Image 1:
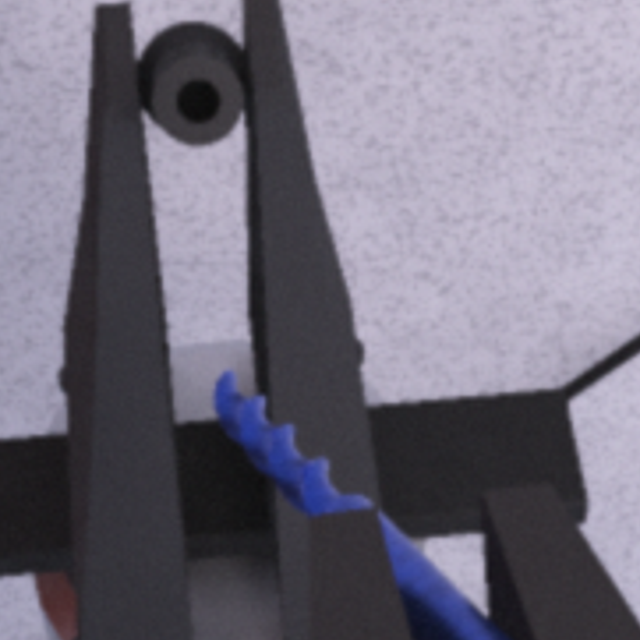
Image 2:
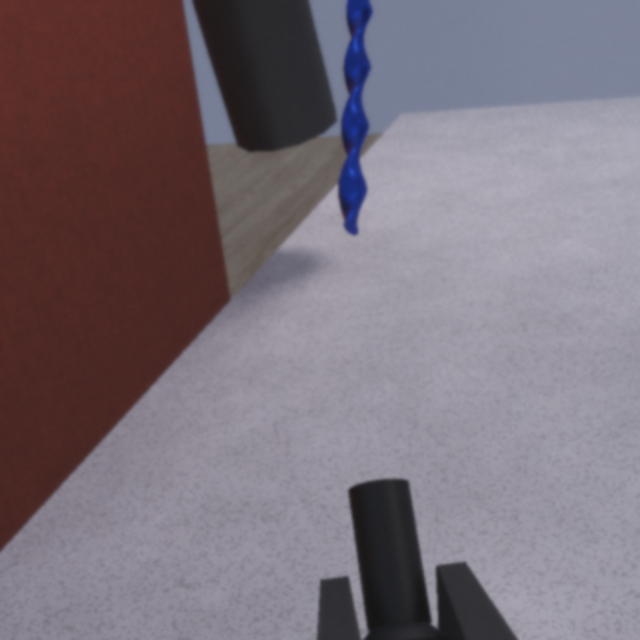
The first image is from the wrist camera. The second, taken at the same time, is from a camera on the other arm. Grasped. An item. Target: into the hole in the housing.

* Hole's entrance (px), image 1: (198, 101)
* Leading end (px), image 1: (224, 393)
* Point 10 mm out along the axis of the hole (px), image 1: (201, 114)
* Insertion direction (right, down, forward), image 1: [-0.02, -0.08, 1.00]
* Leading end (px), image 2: (351, 228)
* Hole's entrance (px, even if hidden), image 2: (378, 486)
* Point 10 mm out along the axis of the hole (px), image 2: (366, 408)
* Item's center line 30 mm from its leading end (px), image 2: (359, 18)
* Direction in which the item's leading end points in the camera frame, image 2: [-0.05, 0.93, -0.37]
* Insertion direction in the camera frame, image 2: [0.12, 0.92, -0.38]
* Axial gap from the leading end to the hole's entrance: 0.0254 m
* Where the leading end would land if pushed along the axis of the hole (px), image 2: (385, 444)
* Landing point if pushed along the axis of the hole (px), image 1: (214, 320)
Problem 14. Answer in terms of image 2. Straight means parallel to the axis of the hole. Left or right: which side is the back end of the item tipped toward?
Right
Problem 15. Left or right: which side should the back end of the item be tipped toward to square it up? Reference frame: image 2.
Left
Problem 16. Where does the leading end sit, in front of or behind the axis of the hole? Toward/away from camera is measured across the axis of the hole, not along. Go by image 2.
In front
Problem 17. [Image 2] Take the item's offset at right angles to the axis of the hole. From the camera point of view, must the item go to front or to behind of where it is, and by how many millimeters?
To behind, 18.4 mm
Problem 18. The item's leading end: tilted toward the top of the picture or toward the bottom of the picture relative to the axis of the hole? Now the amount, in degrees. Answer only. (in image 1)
Down, 1°
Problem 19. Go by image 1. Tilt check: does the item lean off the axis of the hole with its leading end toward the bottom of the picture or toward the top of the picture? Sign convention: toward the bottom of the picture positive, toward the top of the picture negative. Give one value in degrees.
+1
